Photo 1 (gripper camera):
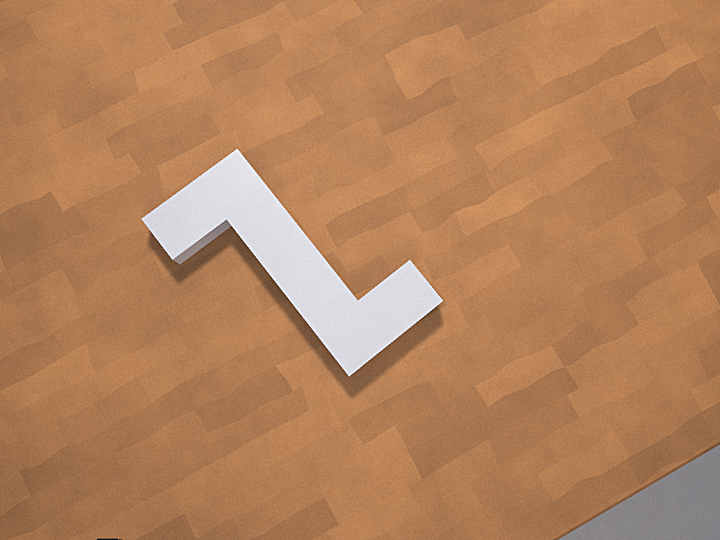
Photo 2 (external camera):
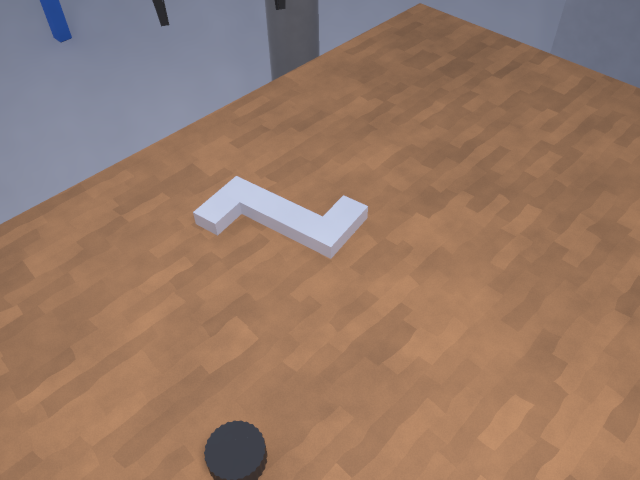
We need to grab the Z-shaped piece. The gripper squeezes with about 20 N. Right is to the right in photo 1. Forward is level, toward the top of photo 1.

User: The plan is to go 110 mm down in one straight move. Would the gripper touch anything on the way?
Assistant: No
